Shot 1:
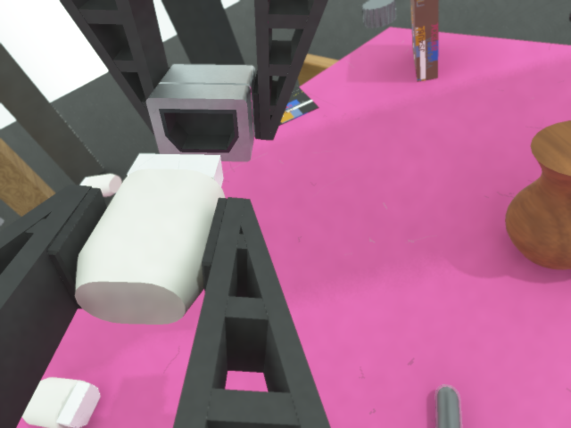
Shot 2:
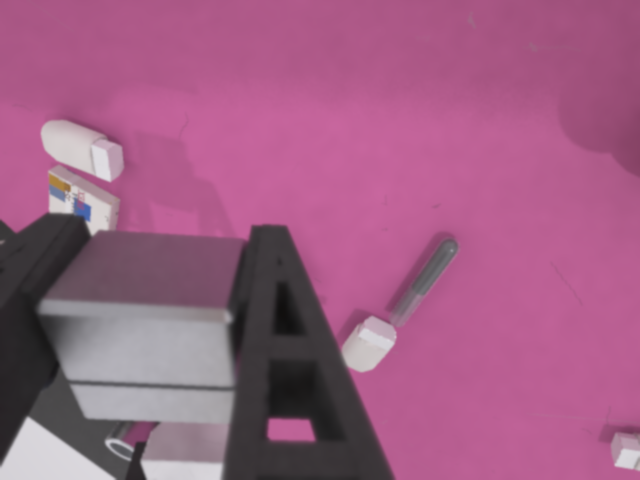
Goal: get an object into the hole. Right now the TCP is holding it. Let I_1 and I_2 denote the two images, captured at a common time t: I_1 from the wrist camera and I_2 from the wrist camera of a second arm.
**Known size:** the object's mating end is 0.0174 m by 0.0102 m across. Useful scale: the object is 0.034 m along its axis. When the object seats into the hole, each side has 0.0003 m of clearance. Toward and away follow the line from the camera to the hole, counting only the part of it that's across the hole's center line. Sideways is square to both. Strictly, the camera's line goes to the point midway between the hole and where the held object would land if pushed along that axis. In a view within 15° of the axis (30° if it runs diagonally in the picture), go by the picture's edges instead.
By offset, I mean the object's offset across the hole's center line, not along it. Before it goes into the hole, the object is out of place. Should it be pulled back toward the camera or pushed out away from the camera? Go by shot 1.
Pushed out
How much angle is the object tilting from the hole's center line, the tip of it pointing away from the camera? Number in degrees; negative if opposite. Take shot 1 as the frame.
0
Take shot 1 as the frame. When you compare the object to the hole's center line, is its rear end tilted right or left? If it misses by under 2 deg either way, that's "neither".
neither
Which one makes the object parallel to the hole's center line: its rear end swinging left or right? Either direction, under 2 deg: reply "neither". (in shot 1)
neither
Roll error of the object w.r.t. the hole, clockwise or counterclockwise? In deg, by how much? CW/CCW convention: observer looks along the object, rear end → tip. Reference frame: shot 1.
0 deg
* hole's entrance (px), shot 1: (201, 131)
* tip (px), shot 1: (184, 173)
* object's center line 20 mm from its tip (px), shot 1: (158, 236)
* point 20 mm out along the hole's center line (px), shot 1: (183, 175)
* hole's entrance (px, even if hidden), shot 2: (177, 372)
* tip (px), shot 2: (191, 437)
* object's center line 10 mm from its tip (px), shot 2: (196, 461)
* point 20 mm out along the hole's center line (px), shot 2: (189, 431)
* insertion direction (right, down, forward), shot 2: [0.08, -0.81, -0.58]
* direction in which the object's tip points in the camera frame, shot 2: [0.08, -0.81, -0.58]
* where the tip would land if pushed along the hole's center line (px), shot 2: (179, 377)
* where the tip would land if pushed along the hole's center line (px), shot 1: (202, 128)
